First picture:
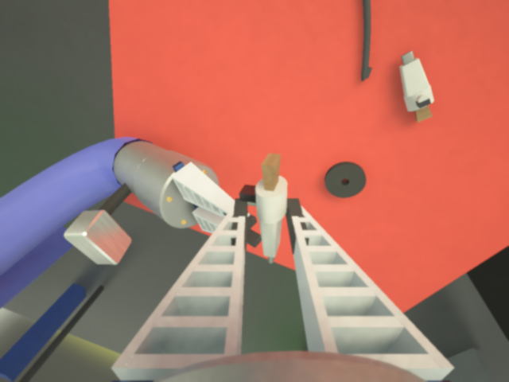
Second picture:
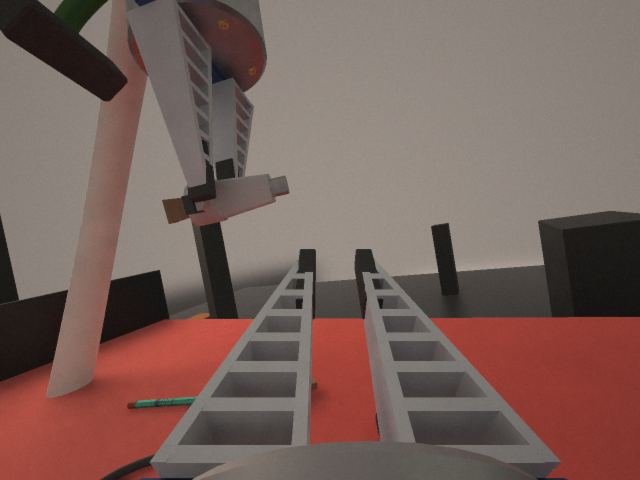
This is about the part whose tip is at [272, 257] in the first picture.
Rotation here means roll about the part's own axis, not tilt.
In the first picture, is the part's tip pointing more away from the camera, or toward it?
away
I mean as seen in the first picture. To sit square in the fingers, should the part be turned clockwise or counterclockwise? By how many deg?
counterclockwise, 18°
